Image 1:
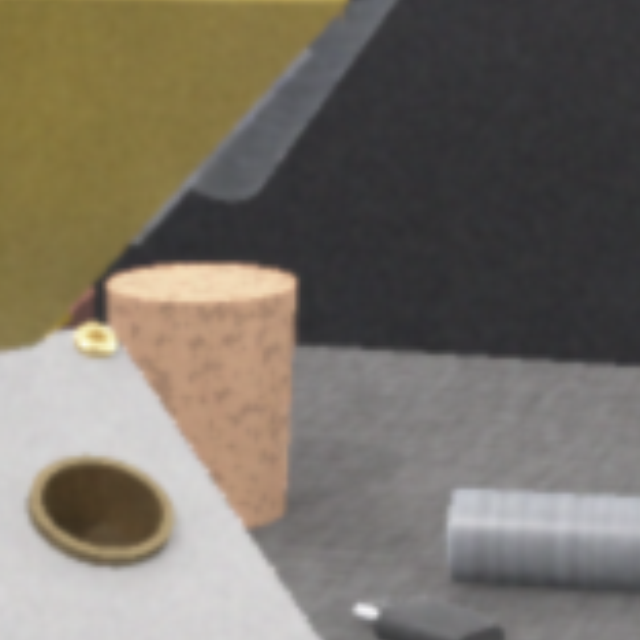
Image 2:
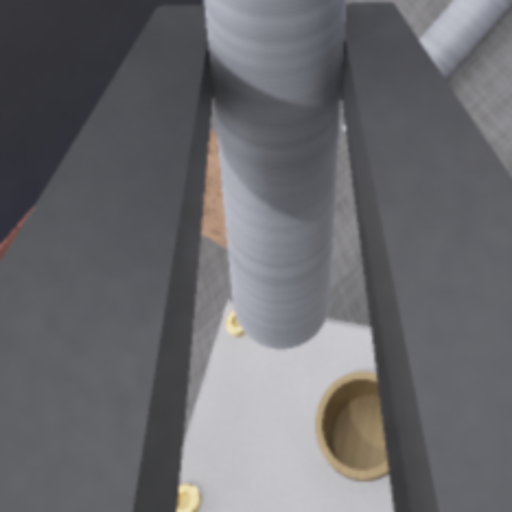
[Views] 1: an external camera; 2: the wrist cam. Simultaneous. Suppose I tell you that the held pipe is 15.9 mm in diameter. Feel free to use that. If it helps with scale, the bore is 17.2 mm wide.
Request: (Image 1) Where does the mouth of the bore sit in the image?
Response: [102, 505]
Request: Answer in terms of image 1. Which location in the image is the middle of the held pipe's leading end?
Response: [209, 153]
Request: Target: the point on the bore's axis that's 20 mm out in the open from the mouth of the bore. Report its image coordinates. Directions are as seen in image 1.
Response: [135, 391]
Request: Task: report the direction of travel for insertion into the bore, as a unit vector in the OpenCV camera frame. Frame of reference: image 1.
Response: [-0.26, 0.87, 0.42]
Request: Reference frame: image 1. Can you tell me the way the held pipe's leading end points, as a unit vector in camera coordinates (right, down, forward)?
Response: [-0.48, 0.72, 0.51]
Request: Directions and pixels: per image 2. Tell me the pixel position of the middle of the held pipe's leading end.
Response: [281, 300]
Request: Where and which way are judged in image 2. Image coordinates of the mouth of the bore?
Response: [361, 422]
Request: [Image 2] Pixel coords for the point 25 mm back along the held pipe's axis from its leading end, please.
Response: [279, 216]
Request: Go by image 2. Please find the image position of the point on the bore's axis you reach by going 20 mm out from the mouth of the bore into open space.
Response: [338, 389]
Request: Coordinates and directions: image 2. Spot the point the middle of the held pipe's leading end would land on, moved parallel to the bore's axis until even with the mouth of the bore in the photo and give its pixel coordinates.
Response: [360, 417]
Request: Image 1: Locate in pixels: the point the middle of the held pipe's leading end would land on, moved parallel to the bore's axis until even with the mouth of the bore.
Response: [108, 502]
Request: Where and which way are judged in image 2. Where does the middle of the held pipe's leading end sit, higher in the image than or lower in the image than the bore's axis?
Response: Higher
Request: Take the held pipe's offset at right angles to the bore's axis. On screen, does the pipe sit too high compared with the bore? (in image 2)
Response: Yes
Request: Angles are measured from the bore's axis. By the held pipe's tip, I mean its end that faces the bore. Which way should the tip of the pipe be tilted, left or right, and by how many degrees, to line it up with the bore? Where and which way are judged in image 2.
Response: Right, 16 degrees
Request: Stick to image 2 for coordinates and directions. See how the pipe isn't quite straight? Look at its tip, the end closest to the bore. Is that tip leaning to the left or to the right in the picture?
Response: Left
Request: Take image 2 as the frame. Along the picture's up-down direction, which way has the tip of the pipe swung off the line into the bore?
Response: Downward
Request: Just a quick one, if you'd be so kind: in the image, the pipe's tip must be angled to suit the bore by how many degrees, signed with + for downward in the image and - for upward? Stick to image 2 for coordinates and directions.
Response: -3°
